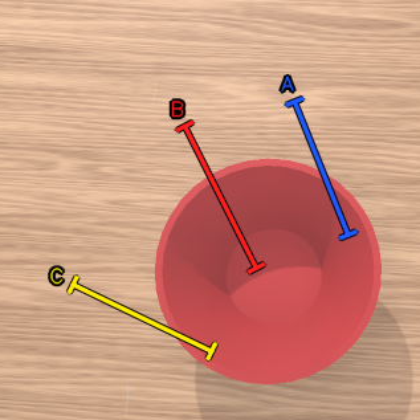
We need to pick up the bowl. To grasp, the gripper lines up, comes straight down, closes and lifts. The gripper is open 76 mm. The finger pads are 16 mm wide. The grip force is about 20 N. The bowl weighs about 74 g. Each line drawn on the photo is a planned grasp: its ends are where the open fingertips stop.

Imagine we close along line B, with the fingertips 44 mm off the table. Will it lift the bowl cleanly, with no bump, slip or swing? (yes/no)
no
